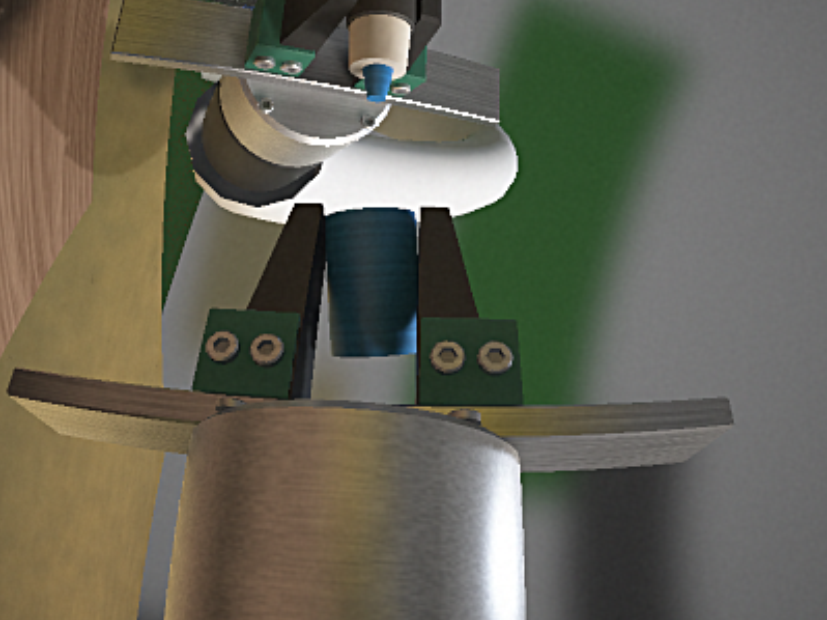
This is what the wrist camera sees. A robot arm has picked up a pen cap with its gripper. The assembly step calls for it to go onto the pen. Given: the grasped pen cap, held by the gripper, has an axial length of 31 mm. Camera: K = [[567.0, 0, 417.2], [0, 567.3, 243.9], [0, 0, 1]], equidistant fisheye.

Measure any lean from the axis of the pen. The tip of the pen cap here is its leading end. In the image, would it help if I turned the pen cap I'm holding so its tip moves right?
Yes
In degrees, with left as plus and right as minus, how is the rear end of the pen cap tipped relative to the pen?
-5°
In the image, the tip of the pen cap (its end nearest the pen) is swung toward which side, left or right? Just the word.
left
